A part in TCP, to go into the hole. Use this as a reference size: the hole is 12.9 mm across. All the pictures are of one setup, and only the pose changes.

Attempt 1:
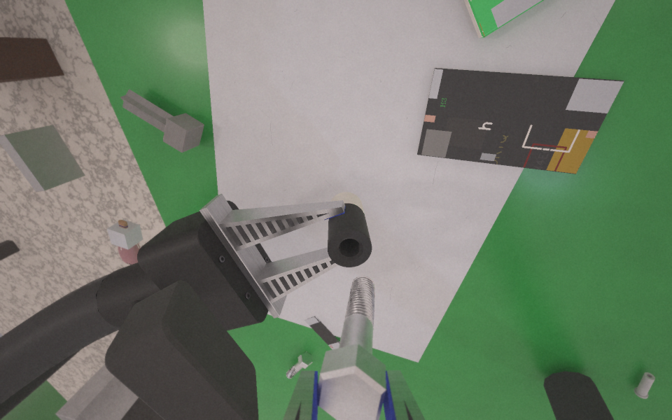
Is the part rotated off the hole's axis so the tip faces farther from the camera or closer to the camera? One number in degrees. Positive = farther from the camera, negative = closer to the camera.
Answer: 12
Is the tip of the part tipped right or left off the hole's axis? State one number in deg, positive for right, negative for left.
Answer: 8
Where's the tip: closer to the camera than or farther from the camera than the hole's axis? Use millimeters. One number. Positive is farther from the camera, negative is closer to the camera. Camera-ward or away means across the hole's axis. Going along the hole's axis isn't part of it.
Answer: 3
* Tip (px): (363, 286)
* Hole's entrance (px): (349, 249)
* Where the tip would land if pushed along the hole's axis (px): (358, 253)
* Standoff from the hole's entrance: 30 mm

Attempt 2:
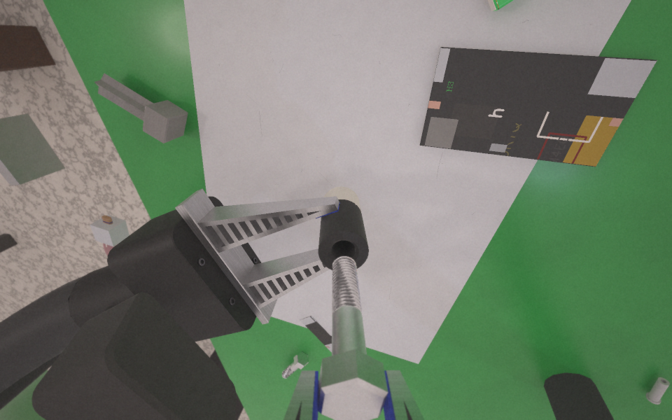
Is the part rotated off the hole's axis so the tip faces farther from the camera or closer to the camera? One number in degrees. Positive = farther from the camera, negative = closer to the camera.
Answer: 0
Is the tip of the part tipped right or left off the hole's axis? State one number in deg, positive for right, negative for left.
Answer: 0
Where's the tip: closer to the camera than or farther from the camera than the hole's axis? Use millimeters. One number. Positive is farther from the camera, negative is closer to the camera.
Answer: 0
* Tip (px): (344, 265)
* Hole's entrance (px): (343, 252)
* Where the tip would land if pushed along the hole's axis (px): (343, 252)
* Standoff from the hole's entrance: 11 mm

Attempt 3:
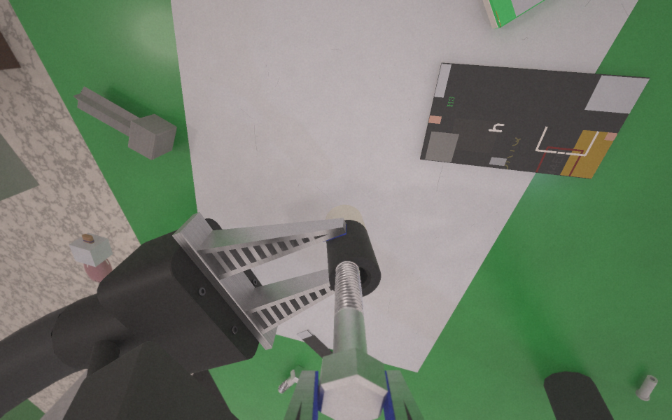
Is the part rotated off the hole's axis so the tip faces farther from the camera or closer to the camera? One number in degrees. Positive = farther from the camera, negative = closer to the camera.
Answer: 4
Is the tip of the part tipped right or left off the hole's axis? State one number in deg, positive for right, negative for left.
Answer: 5
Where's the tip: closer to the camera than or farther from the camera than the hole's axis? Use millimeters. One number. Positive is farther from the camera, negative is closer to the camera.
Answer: -7
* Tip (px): (347, 270)
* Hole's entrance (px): (355, 278)
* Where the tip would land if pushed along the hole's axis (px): (347, 269)
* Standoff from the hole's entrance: 1 mm

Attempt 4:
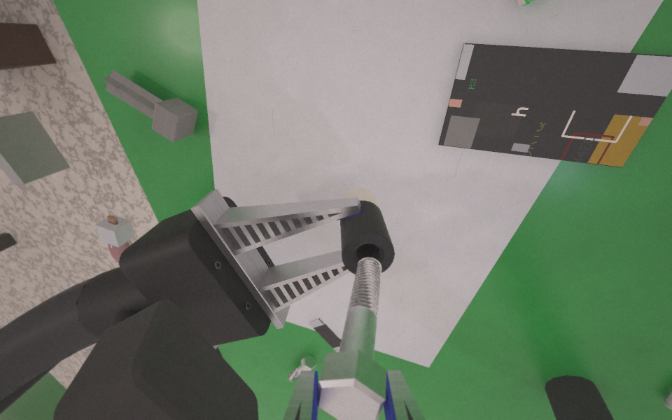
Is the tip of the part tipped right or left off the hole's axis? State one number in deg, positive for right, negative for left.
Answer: 12
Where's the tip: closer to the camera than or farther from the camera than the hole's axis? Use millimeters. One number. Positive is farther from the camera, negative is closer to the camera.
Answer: 2
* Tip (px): (369, 266)
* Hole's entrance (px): (368, 256)
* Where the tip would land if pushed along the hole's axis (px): (368, 258)
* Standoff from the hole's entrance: 6 mm

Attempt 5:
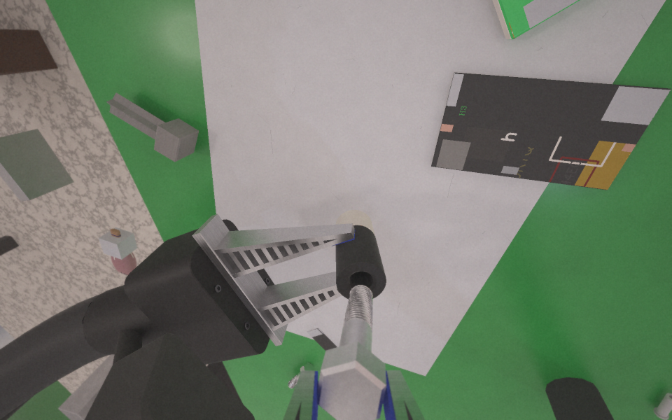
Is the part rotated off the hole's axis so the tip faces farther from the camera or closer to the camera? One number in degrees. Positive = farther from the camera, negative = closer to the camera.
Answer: 18
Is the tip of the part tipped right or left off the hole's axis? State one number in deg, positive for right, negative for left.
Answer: 6
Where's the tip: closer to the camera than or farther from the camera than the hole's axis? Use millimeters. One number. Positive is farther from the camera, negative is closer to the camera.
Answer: 1
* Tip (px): (361, 295)
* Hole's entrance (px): (361, 283)
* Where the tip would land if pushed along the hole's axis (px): (359, 285)
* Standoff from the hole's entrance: 8 mm

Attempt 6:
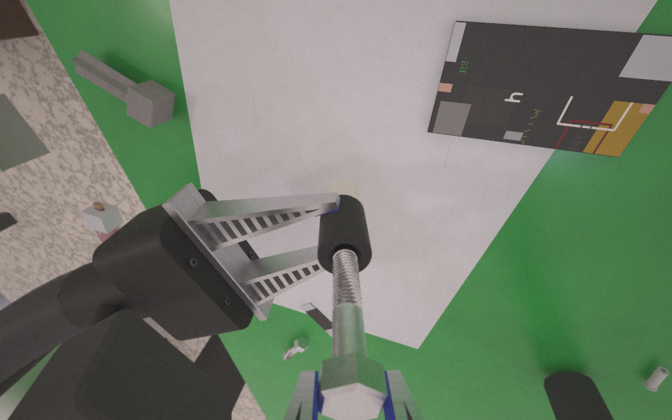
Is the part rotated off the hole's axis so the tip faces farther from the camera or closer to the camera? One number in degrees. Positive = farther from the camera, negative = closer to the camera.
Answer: 0
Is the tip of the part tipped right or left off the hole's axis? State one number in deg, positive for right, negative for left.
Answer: 0
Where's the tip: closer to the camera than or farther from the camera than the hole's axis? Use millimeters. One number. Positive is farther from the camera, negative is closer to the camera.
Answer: 0
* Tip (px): (345, 258)
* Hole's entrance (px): (344, 256)
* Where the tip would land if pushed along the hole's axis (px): (344, 256)
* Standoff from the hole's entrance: 1 mm

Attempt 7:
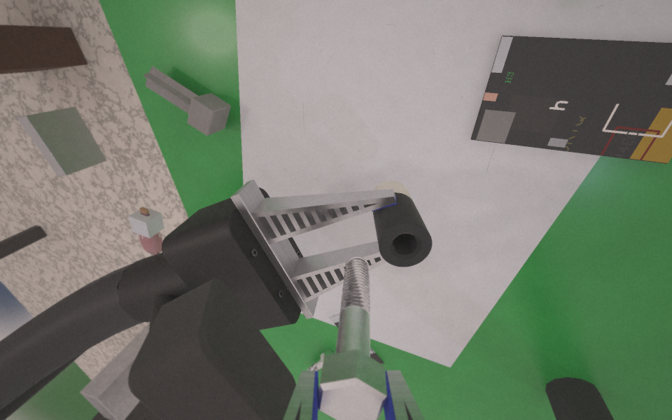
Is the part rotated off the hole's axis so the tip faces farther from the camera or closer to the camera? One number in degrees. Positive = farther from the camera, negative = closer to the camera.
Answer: 1
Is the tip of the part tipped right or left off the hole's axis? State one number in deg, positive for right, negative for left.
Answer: 3
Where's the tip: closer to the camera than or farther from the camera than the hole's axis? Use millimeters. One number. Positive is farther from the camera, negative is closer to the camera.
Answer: 1
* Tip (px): (357, 266)
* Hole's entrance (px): (405, 246)
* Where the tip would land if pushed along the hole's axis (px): (356, 255)
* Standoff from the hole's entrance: 9 mm

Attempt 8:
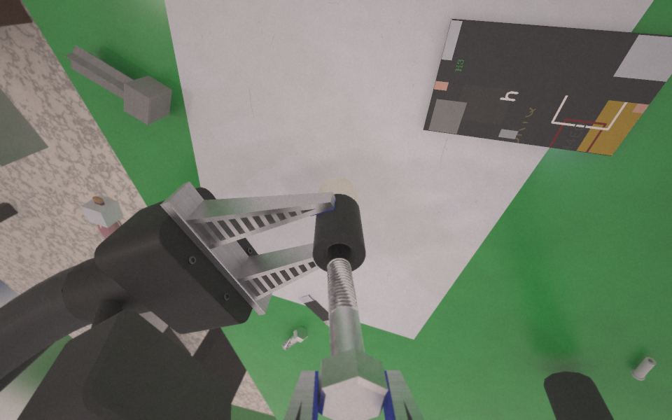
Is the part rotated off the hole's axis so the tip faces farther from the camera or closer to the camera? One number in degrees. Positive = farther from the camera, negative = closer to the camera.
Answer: 8
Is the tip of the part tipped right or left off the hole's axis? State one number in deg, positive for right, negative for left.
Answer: -3
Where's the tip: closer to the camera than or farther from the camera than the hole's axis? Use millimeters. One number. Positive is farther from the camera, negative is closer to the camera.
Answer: 3
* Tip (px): (338, 267)
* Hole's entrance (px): (339, 255)
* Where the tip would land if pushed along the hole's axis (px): (338, 260)
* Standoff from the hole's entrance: 5 mm
